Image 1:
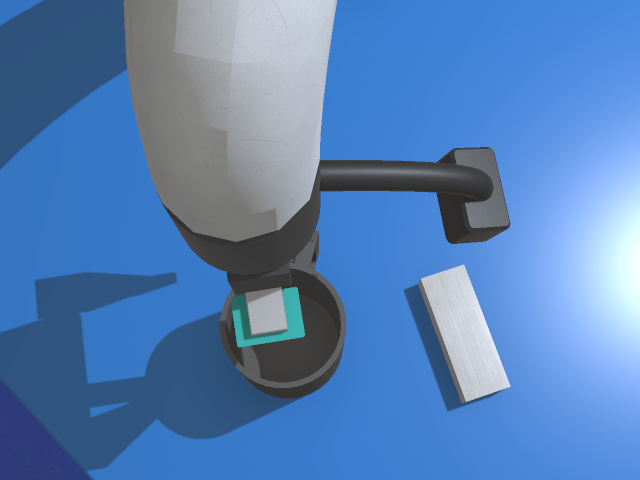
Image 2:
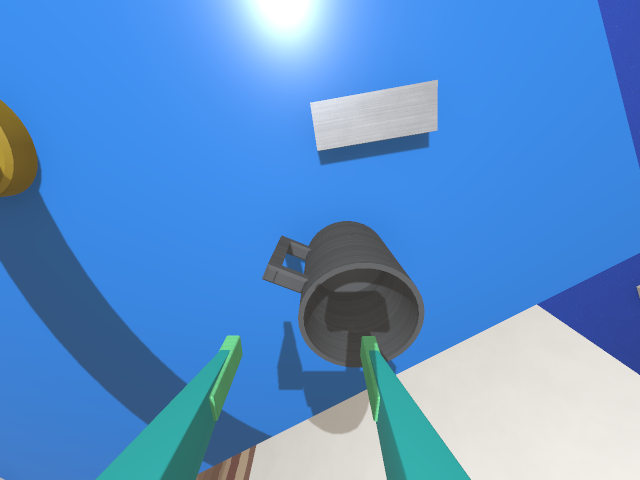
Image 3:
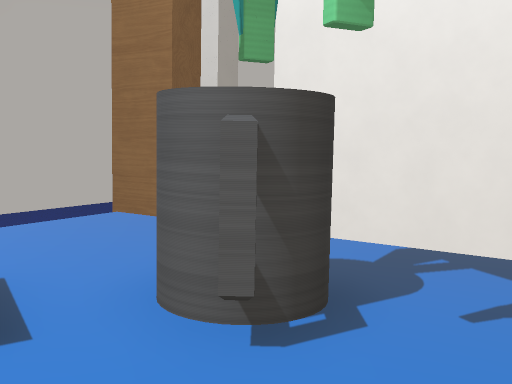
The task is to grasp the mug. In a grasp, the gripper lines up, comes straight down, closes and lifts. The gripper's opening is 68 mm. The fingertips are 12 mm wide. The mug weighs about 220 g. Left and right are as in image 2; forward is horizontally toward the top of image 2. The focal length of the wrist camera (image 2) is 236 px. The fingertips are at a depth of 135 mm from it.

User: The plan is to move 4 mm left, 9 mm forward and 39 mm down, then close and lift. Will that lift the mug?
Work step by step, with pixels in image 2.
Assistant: Open fingertips: (252, 293) and (347, 294)
Their height above the table: 69 mm
Way in: clear.
The fingers overlap it by 23 mm from their tips.
Width at the pads: 4 mm
Once gripped, the pads press on it about 5° from head-on.
Weight: about 220 g
Center of mass: (344, 276), 32 mm horizontally from the middle of where it's gripped
The pads can hold that.
Answer: Yes
